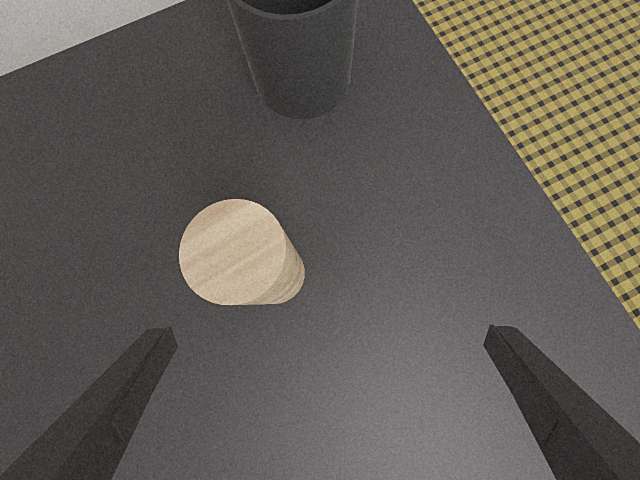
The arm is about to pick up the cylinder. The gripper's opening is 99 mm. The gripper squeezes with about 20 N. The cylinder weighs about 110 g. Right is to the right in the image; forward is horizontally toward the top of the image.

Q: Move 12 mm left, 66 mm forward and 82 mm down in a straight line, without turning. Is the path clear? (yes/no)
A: no
